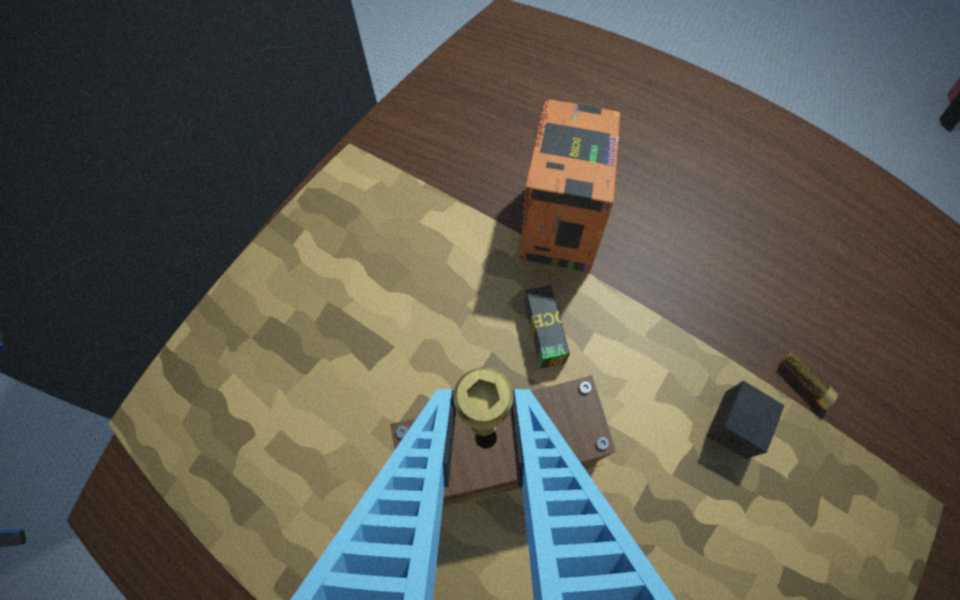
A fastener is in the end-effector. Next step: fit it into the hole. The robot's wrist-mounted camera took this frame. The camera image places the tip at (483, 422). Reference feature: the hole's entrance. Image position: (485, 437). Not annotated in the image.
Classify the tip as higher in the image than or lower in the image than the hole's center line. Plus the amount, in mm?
3 mm lower

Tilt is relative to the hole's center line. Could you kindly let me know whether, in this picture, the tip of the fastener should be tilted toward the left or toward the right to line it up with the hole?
The tip should be tilted toward the right.

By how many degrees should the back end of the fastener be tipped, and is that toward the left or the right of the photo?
2°, toward the left.

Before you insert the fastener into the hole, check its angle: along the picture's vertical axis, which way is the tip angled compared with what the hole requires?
Up
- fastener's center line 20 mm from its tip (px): (483, 413)
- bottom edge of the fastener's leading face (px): (483, 435)
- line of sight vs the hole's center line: 9°
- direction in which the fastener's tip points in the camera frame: [0.00, 0.39, 0.92]
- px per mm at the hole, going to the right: 2.1
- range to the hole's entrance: 22.8 cm

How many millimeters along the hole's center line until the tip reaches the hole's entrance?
Hard to tell when looking along the axis: about 35 to 59 mm. A side view would settle it.
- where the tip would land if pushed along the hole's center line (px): (486, 443)
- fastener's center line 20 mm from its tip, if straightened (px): (481, 411)
